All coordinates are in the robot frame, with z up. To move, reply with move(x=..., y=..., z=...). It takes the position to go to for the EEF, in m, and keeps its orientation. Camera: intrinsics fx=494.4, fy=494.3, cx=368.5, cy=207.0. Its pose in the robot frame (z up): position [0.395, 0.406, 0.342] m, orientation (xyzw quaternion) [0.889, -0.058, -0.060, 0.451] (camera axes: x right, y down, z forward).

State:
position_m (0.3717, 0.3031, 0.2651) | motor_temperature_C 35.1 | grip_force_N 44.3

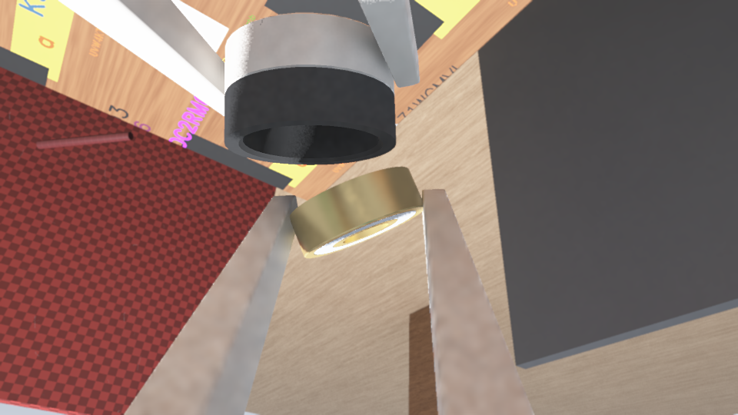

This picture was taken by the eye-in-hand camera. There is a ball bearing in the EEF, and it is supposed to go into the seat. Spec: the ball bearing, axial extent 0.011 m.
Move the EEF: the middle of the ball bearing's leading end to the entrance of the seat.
move(x=0.3637, y=0.3148, z=0.2582)
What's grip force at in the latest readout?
44.3 N
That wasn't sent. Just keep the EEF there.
move(x=0.3717, y=0.3031, z=0.2651)
